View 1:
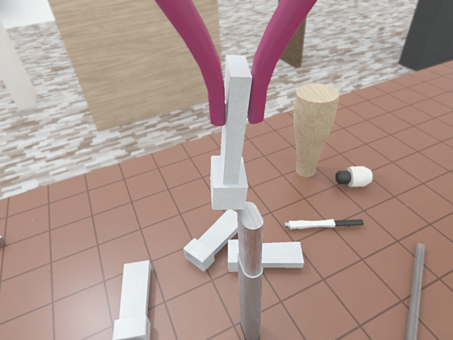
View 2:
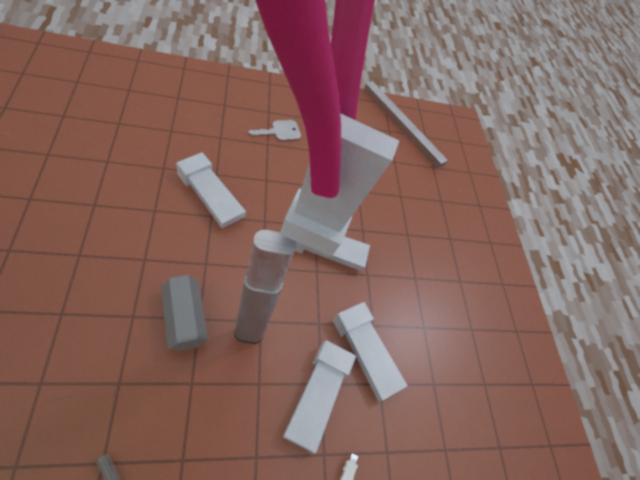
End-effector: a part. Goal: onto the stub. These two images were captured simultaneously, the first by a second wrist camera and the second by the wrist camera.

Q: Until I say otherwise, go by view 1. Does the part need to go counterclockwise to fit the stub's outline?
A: Yes
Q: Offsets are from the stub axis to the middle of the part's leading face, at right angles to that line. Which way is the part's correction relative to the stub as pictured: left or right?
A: Right
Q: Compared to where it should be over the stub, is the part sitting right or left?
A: left
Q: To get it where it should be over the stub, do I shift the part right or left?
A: right
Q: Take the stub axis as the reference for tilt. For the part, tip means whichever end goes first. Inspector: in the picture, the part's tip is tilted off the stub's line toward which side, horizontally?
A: Left
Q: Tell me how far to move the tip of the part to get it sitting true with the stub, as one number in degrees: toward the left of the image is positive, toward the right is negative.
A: -7°
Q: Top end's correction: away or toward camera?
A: toward
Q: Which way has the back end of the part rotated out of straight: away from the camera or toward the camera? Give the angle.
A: Away from the camera, 2°
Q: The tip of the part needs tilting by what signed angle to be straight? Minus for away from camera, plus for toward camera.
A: -2°
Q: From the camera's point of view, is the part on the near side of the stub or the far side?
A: The far side.
